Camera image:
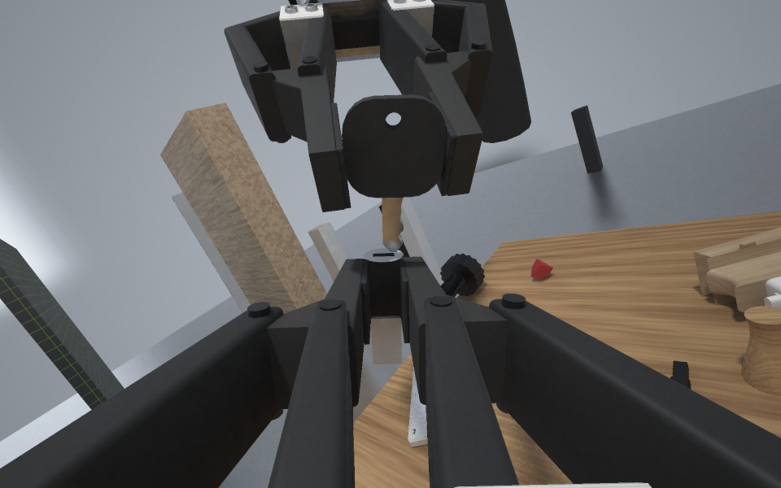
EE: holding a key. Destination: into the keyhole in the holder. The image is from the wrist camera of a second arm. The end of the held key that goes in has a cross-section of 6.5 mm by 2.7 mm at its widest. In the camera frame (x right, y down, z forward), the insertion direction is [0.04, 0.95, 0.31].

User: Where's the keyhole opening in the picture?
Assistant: (383, 254)
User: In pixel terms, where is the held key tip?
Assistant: (393, 249)
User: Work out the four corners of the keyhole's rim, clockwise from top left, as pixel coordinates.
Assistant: (373, 253), (394, 252), (394, 256), (372, 256)
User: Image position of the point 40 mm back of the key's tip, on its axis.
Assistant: (393, 117)
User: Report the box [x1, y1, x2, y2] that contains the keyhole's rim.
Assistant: [372, 252, 394, 256]
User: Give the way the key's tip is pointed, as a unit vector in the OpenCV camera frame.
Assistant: [0.03, 0.82, 0.57]
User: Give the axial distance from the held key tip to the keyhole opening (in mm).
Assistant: 2 mm
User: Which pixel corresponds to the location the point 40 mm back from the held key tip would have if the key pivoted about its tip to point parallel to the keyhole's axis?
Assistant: (389, 113)
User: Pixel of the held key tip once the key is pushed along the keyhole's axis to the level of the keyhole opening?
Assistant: (393, 254)
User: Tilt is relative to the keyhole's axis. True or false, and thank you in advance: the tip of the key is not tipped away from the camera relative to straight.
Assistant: False
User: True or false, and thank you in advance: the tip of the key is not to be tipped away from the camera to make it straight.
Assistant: True
